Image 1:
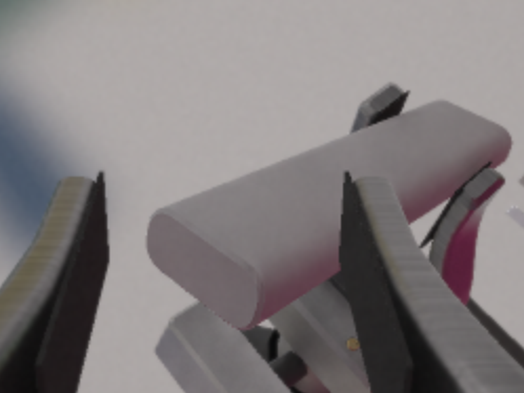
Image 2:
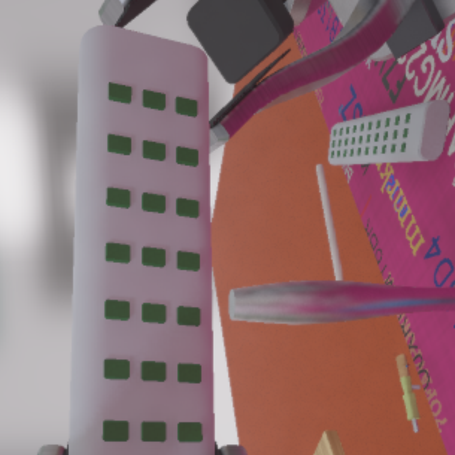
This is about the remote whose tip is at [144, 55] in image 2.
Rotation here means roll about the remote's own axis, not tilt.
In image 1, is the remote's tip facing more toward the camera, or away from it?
toward
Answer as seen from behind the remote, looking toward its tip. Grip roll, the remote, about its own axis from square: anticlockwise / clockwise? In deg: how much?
clockwise, 16.4°
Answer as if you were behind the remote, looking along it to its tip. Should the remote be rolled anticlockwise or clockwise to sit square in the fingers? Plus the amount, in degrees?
anticlockwise, 16.4°
